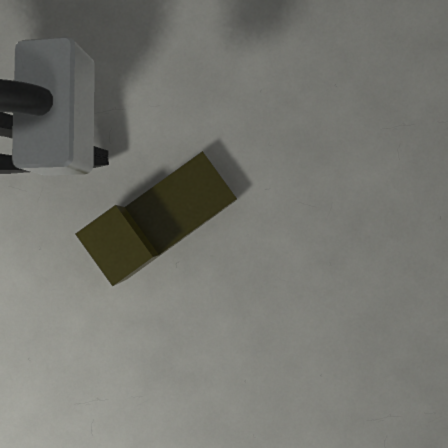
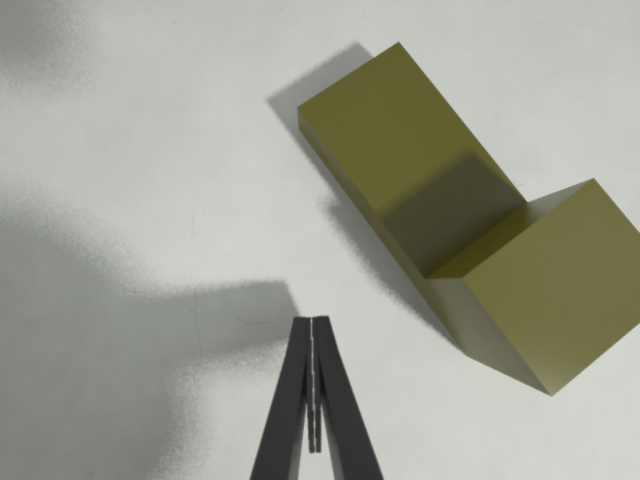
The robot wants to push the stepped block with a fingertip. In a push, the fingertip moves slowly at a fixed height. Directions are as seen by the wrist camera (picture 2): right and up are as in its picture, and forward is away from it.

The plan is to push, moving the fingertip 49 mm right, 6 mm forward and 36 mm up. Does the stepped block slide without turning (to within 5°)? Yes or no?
Yes

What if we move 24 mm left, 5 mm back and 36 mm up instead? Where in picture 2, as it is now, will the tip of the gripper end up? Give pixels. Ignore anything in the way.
(237, 231)

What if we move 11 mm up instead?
(311, 303)

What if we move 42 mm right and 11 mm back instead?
(444, 346)

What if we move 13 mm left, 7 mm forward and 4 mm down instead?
(277, 342)

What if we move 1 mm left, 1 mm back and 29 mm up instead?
(309, 251)

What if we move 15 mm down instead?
(311, 379)
